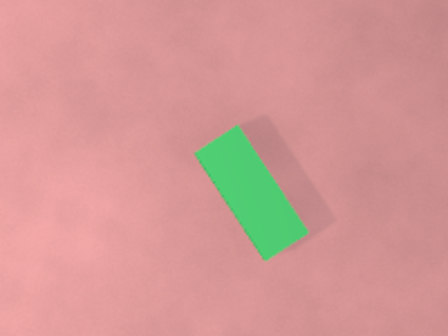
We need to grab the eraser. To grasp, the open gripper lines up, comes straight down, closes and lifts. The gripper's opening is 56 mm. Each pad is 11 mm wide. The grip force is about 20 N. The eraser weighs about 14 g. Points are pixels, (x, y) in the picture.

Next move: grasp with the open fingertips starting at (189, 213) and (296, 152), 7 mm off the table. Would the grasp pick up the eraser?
Yes.
